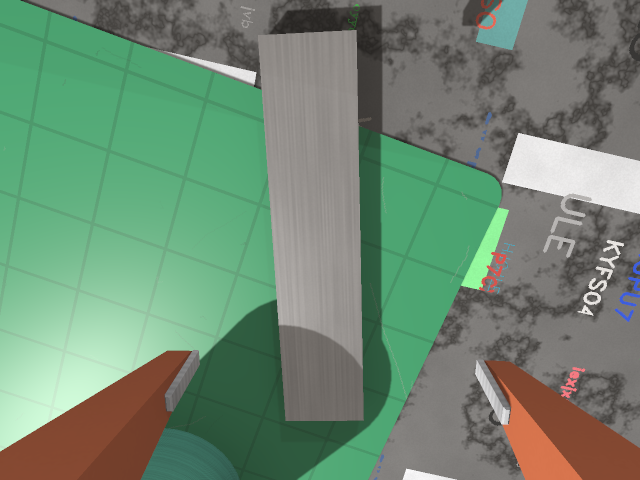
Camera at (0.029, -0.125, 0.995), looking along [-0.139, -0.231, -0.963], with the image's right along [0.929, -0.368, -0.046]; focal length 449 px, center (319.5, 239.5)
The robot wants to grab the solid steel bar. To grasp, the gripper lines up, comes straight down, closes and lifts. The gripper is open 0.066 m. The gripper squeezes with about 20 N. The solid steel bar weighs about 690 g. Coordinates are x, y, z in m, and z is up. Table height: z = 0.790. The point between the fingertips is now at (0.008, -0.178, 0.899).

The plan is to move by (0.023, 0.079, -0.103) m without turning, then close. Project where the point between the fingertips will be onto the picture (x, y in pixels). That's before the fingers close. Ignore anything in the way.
(322, 53)

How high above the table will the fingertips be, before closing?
0.006 m

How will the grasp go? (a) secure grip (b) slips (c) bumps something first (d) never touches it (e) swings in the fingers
e
